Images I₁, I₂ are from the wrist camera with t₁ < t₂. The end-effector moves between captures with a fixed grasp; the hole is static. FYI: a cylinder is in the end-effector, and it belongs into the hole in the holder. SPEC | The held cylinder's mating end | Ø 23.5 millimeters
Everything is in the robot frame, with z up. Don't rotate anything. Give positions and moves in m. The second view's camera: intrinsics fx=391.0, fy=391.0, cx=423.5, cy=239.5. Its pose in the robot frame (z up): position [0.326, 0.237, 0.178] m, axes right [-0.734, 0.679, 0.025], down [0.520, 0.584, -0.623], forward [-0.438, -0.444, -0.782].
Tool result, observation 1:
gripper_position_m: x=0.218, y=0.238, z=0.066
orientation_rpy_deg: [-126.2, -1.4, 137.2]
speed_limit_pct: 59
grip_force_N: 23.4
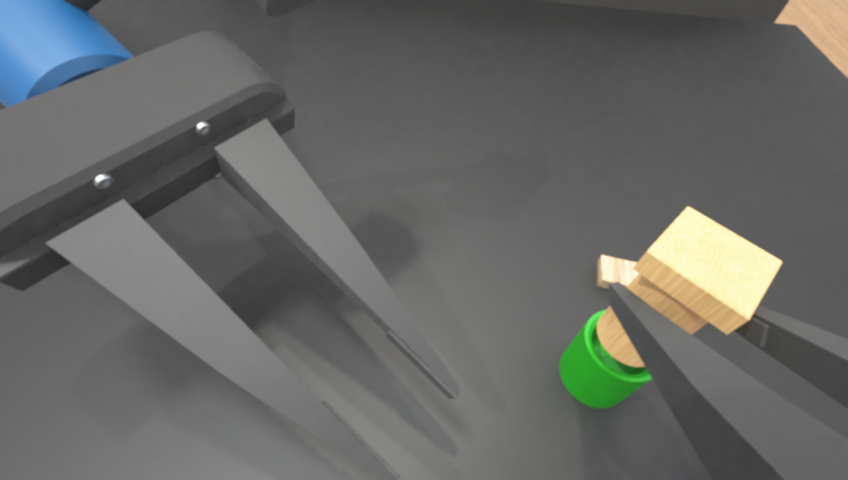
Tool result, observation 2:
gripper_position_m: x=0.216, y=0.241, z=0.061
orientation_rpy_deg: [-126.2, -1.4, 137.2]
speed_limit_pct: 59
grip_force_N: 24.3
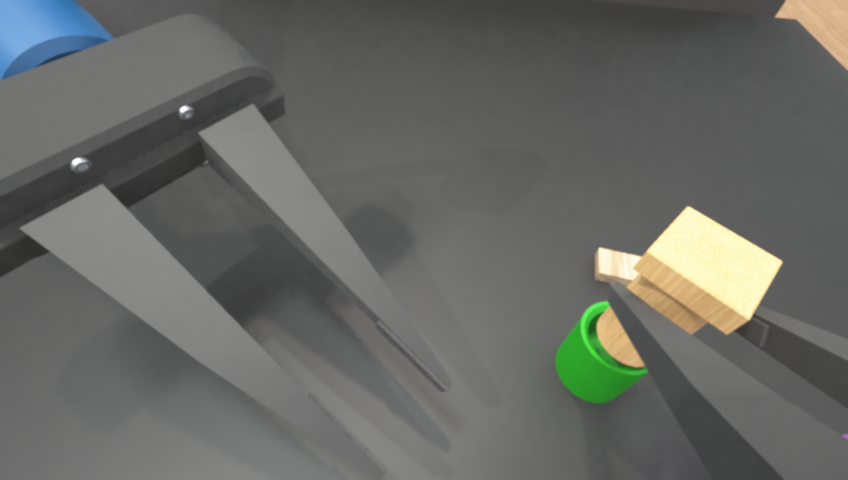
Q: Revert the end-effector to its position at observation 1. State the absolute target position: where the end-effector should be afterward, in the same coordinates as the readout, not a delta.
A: x=0.218, y=0.238, z=0.066
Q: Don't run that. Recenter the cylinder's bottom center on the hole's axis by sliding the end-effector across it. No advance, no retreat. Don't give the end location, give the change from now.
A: x=-0.002, y=-0.002, z=0.000
